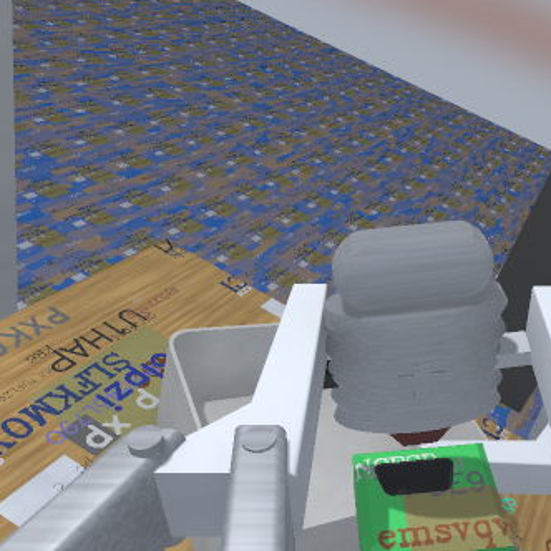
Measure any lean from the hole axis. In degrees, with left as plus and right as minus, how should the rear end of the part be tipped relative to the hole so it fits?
-4°
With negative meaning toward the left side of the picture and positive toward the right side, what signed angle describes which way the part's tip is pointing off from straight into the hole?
+4°
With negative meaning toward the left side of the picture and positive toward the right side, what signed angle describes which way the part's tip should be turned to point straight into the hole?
-4°
